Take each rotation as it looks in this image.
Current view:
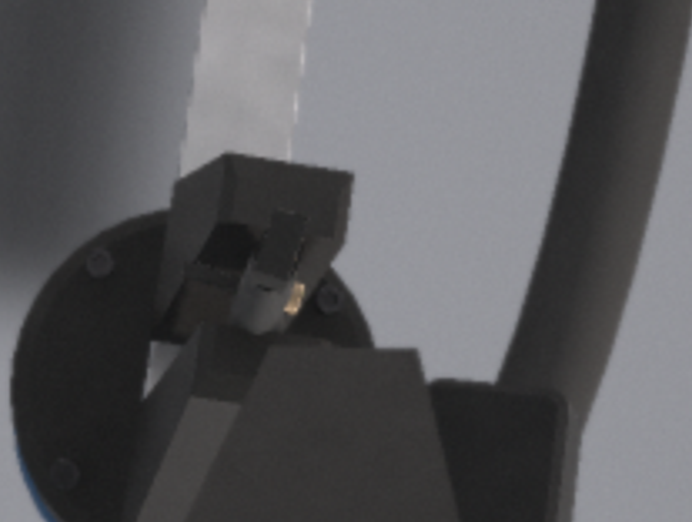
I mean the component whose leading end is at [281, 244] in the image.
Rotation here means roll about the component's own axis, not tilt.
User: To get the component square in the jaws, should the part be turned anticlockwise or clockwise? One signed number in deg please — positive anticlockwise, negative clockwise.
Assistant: 9.8
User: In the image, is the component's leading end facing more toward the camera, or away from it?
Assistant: Toward
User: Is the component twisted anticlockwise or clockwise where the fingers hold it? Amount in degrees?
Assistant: 9.8 degrees clockwise
